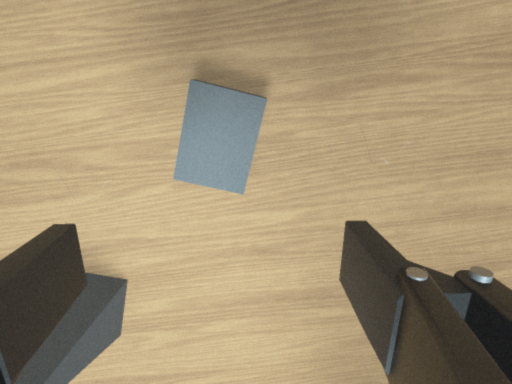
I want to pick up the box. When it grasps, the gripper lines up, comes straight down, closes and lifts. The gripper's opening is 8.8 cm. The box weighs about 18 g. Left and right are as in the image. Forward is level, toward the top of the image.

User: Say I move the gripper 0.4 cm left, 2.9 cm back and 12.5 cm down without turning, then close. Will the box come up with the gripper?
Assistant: No.

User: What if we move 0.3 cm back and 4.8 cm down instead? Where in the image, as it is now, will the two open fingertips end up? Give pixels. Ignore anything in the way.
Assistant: [130, 207] and [313, 206]

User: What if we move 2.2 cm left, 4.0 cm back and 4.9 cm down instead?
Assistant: [96, 275] and [266, 272]

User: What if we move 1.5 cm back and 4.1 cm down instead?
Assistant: [128, 237] and [314, 235]

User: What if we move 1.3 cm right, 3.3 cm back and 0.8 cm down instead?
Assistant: [139, 317] and [360, 312]

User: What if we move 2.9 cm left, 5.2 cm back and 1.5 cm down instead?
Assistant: [49, 345] and [255, 340]

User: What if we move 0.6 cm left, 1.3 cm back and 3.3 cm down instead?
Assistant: [108, 243] and [305, 241]

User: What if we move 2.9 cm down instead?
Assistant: [113, 220] and [322, 217]

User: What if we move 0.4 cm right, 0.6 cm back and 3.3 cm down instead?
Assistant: [128, 228] and [327, 226]
